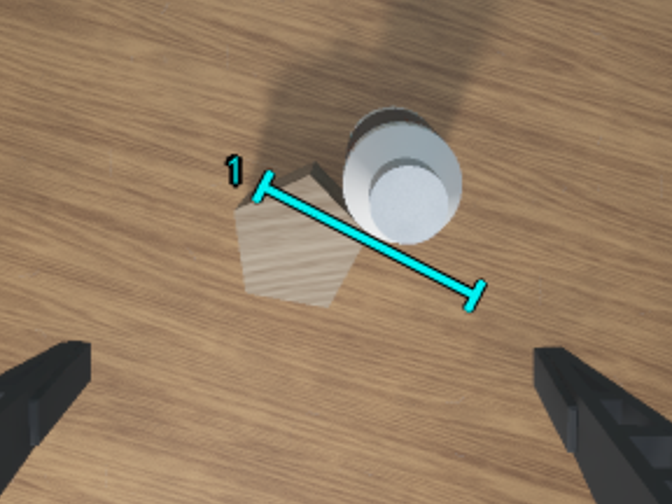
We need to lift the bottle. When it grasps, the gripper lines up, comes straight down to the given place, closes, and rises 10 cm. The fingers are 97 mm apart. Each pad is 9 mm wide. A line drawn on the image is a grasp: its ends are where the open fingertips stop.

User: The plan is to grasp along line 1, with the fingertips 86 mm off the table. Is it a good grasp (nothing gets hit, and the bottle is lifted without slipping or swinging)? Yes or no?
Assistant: No
